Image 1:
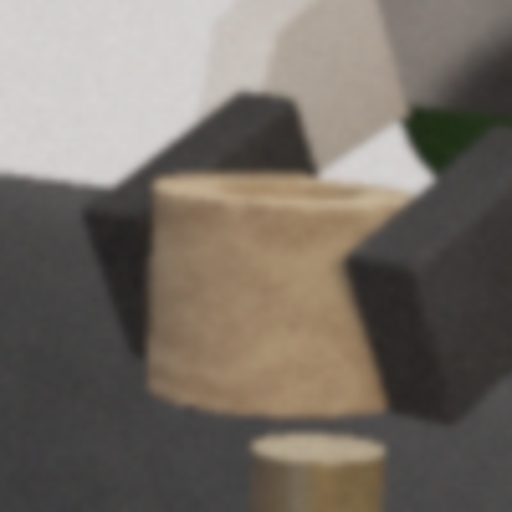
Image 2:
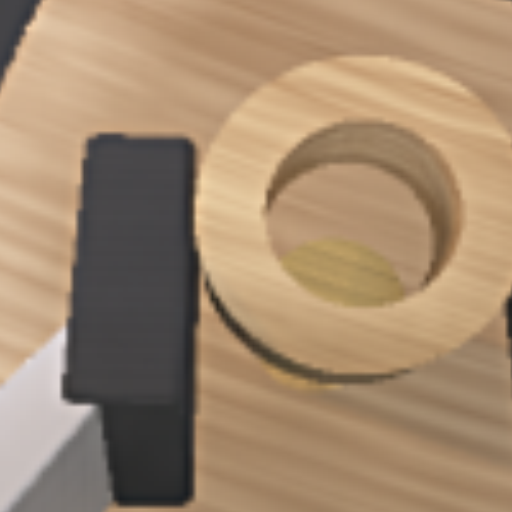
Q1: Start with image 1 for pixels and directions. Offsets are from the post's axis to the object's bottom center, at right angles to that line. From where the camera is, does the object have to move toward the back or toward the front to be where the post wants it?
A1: back
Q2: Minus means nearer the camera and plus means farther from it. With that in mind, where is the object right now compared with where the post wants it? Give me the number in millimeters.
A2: -3 mm
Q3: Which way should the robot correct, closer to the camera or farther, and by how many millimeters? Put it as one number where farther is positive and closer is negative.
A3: +3 mm
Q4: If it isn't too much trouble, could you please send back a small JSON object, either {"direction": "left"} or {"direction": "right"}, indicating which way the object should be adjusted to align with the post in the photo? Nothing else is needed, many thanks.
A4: {"direction": "right"}
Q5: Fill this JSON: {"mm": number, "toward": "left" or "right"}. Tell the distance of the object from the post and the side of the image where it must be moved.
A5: {"mm": 4, "toward": "right"}
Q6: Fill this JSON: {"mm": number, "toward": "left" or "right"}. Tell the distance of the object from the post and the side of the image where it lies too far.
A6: {"mm": 4, "toward": "left"}
